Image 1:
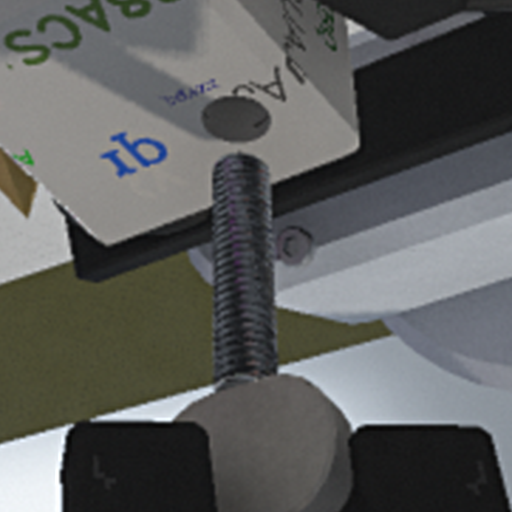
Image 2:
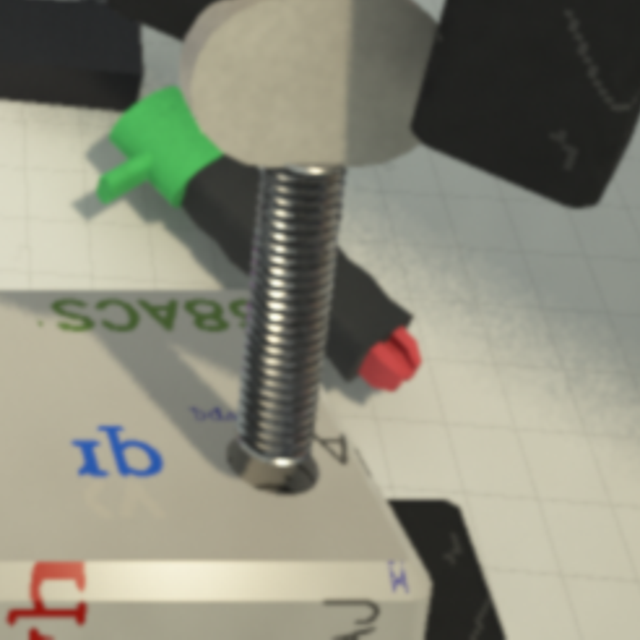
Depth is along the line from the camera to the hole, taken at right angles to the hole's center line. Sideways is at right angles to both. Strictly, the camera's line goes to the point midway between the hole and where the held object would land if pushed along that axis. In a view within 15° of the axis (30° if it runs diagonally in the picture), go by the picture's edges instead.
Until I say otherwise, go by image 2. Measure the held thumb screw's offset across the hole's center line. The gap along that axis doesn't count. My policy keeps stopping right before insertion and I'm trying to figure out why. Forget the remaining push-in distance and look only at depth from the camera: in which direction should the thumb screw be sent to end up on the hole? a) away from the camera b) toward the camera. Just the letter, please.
a
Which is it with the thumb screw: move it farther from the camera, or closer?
Move it farther from the camera, 2.4 mm.
